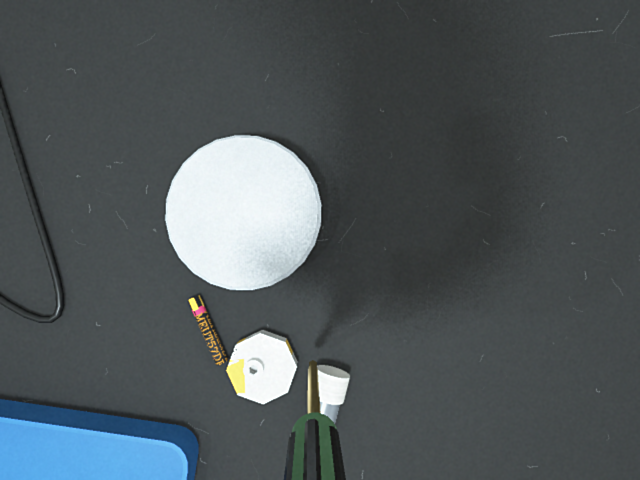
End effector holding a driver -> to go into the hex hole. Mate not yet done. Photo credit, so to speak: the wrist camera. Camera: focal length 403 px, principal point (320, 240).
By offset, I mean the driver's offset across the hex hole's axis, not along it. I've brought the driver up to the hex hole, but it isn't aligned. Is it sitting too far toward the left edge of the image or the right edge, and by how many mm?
The right edge, 30.3 mm
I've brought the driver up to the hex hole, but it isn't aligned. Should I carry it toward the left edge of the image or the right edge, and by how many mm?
The left edge, 30.3 mm
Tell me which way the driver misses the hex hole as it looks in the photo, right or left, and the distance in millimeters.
Right, 30.3 millimeters
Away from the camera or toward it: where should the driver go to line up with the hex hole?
Away from it
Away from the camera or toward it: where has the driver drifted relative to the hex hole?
Toward it
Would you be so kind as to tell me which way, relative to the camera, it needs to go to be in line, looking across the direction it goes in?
Away from the camera
